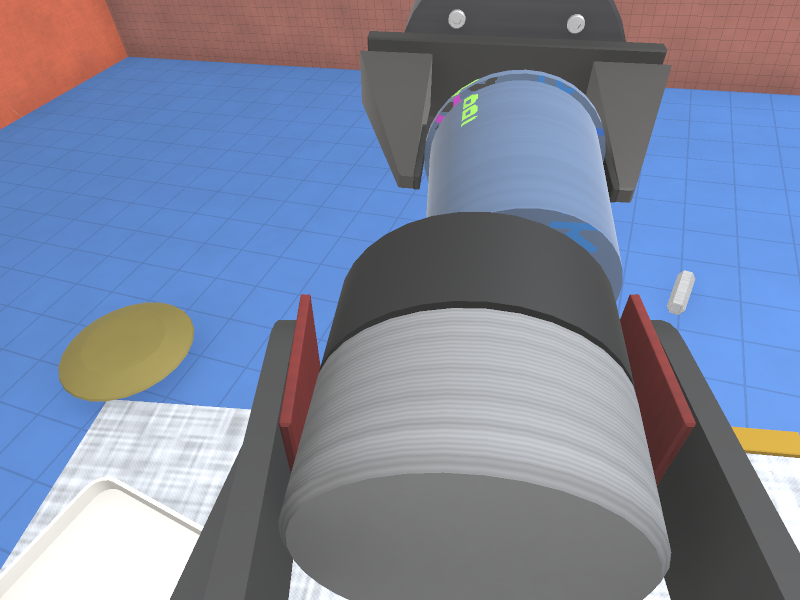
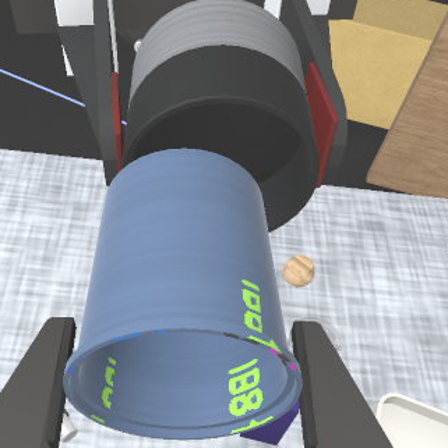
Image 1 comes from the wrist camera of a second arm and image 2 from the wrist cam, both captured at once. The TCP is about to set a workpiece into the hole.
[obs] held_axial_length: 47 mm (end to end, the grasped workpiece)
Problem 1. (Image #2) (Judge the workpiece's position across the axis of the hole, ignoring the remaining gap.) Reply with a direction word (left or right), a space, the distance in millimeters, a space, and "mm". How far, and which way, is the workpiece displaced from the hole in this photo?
left 9 mm
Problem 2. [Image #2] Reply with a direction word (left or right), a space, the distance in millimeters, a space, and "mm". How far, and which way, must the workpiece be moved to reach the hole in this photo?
right 9 mm
